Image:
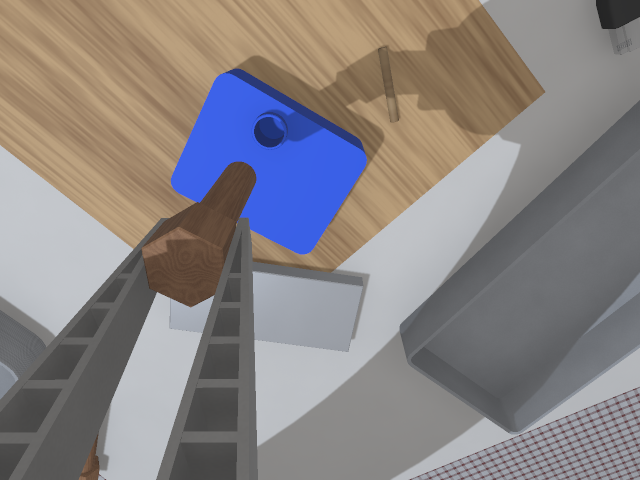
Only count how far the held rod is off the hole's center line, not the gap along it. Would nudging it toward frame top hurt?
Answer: No
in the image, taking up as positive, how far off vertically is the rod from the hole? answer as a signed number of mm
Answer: -10 mm
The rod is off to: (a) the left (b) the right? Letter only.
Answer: a
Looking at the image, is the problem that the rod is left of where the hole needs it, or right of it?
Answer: It's left of it.
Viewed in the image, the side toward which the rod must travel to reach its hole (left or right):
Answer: Right
